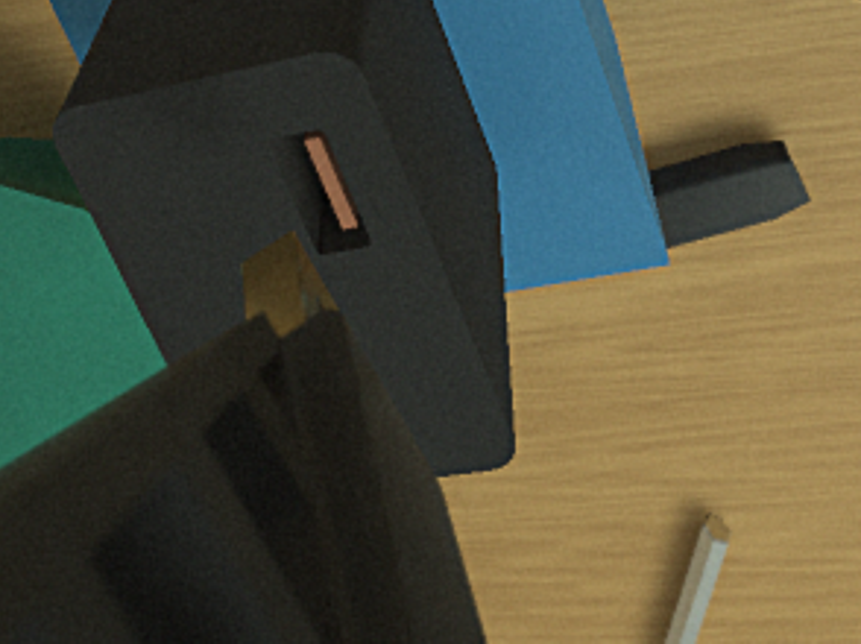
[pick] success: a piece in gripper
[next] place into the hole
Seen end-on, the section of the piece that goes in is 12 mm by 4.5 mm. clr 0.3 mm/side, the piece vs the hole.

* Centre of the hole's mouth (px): [320, 193]
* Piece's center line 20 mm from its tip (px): [345, 551]
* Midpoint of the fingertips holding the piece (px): [326, 490]
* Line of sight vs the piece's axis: 33°
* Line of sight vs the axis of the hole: 47°
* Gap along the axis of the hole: 1.07 cm
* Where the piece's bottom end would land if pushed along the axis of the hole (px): [322, 193]
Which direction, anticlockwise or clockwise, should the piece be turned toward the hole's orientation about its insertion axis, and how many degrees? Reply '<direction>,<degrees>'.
clockwise,9
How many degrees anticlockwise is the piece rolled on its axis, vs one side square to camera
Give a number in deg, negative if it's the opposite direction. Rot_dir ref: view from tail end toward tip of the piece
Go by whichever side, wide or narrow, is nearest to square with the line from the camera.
20
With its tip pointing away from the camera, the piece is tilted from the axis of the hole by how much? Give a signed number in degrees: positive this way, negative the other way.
21
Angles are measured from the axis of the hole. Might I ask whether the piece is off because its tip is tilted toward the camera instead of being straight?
No
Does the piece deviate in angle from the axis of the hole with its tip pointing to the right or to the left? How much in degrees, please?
Left, 11°
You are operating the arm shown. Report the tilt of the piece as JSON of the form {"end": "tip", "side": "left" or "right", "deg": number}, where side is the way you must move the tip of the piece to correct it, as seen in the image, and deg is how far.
{"end": "tip", "side": "right", "deg": 11}
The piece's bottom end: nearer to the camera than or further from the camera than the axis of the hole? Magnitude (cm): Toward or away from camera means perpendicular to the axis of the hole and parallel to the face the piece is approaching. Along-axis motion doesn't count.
0.00 cm
